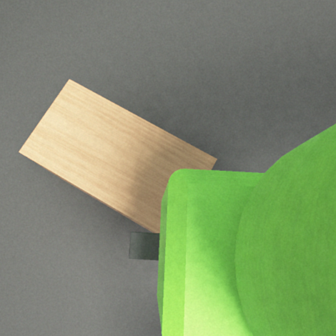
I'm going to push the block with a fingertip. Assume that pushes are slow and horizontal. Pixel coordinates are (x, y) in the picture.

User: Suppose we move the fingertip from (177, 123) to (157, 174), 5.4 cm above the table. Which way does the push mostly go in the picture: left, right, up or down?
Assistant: down

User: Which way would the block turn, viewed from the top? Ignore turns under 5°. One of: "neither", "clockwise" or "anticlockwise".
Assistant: clockwise
